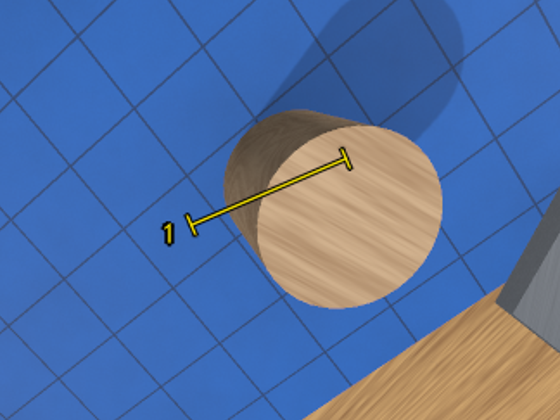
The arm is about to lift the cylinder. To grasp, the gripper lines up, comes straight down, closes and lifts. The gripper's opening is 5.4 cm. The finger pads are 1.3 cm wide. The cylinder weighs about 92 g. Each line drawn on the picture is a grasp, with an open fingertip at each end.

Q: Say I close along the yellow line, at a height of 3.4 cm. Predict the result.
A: A finger hits the cylinder on the way in.
